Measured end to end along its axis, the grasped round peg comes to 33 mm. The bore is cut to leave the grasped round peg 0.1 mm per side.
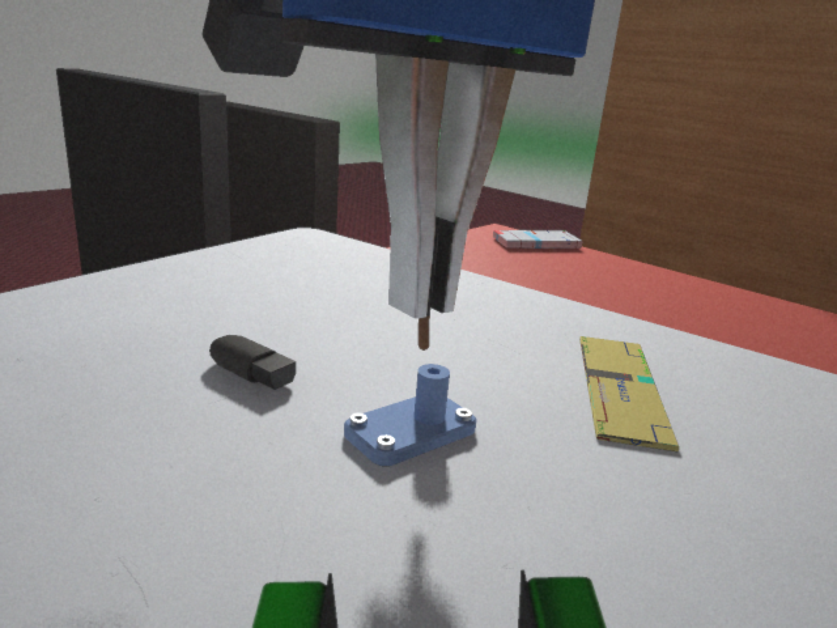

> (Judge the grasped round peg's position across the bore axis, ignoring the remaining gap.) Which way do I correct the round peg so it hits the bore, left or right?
right
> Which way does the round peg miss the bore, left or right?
left
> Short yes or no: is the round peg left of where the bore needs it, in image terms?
Yes
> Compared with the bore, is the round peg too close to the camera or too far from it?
Too close
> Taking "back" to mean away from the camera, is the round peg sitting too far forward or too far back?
too far forward
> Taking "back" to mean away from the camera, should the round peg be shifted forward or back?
back
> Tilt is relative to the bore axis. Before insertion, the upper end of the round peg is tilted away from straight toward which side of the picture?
Left
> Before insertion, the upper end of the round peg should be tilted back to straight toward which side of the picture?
Right
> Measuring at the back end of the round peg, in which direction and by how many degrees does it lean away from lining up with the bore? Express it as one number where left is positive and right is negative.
+4°
